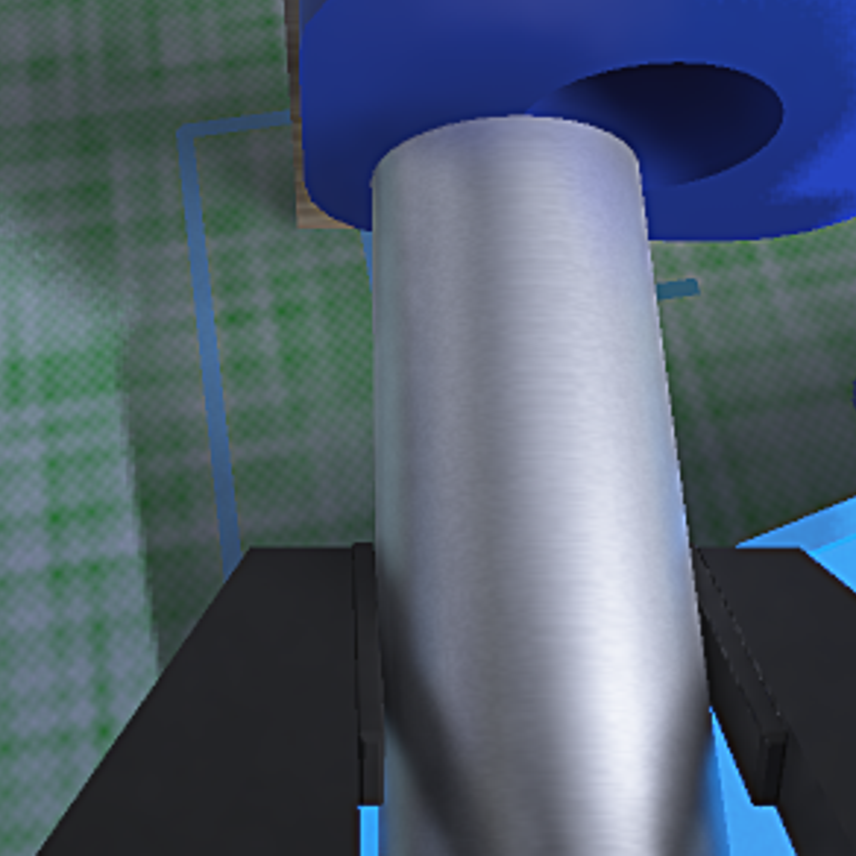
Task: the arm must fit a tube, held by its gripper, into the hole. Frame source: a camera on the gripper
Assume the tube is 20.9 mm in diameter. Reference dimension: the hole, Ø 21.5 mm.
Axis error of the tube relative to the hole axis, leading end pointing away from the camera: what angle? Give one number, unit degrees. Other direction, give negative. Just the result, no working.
0.0
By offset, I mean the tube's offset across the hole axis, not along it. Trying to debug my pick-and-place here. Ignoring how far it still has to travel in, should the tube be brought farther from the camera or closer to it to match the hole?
Farther
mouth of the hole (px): [644, 133]
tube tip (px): [503, 182]
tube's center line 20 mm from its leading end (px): [521, 433]
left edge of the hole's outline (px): [512, 146]
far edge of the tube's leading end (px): [515, 234]
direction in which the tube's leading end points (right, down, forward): [0.01, -0.88, 0.47]
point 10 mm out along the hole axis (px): [660, 246]
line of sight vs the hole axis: 61.8°
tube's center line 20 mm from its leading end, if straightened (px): [521, 433]
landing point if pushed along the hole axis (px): [499, 129]
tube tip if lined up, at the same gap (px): [651, 185]
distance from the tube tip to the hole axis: 11.9 mm
